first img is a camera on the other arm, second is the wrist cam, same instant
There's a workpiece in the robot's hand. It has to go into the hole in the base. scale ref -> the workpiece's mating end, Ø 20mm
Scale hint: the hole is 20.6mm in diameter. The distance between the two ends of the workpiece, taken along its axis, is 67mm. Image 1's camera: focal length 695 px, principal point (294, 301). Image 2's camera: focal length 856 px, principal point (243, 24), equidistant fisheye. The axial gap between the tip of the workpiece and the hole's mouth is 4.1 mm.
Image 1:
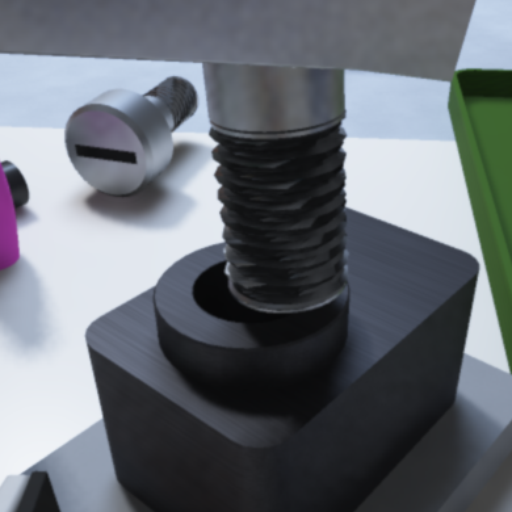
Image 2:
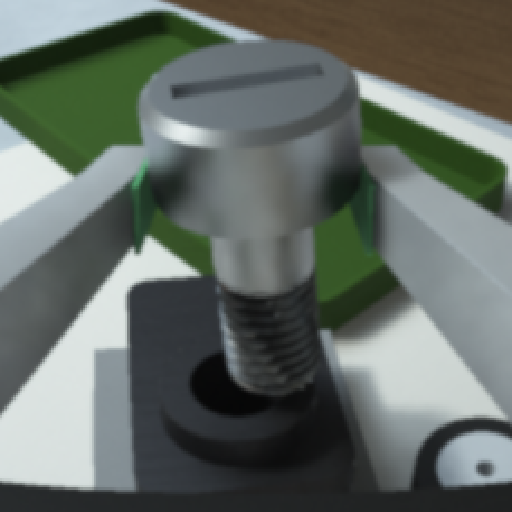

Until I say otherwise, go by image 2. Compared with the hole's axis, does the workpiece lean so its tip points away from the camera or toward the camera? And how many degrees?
0°

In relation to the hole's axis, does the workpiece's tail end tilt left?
Yes

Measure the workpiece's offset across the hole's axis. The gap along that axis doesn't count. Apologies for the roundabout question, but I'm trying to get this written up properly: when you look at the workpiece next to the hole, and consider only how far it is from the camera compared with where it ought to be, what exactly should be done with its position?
Move it closer to the camera

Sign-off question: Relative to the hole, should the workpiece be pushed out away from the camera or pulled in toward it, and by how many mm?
In toward the camera, 1.4 mm
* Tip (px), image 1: (288, 283)
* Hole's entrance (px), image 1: (251, 287)
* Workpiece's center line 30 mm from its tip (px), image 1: (275, 99)
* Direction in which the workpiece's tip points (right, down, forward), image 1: [0.05, 0.85, 0.53]
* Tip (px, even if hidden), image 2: (274, 364)
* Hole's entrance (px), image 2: (237, 381)
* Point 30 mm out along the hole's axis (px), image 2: (236, 274)
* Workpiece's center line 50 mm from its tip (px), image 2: (255, 165)
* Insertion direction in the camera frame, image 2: [0.01, 0.92, 0.39]
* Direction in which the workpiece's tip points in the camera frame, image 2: [0.09, 0.92, 0.38]
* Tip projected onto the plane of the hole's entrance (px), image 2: (274, 377)
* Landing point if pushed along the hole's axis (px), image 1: (288, 303)

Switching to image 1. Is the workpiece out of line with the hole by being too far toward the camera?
Yes

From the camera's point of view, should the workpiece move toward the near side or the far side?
Toward the far side.
